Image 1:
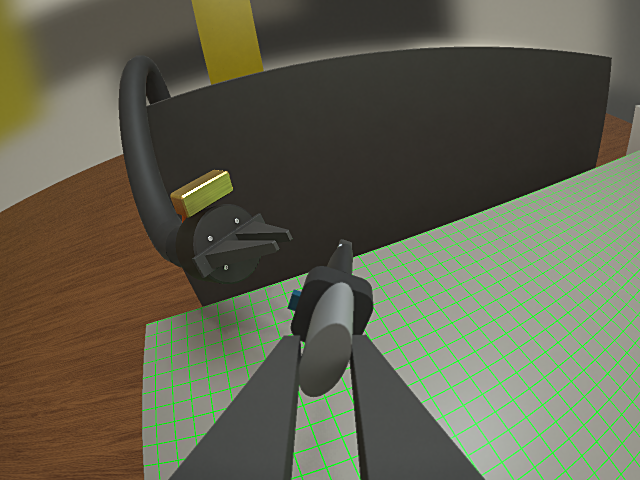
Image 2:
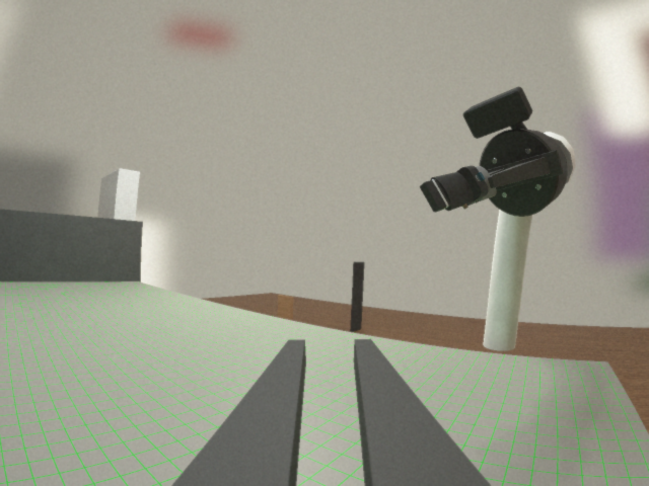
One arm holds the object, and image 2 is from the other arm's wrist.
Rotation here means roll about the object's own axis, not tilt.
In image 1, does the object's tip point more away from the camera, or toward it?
Away
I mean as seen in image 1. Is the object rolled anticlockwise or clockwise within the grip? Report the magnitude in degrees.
Clockwise, 17.8°
